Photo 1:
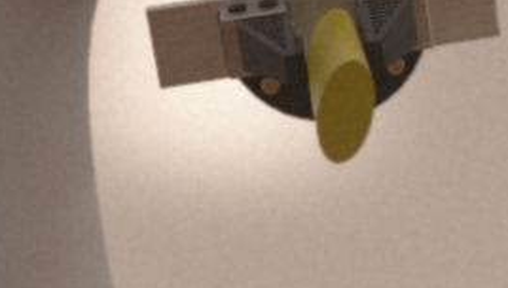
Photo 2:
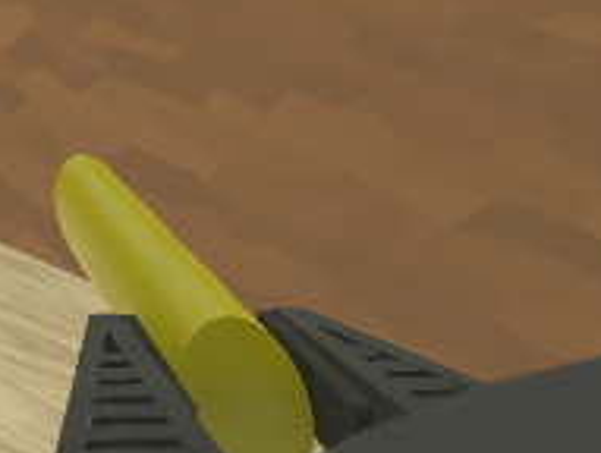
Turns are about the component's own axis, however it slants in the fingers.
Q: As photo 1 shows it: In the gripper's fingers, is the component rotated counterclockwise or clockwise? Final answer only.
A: clockwise
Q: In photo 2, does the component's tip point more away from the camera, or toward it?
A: away
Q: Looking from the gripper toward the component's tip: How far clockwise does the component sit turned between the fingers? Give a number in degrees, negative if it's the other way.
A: -19
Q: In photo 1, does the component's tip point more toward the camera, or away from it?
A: toward
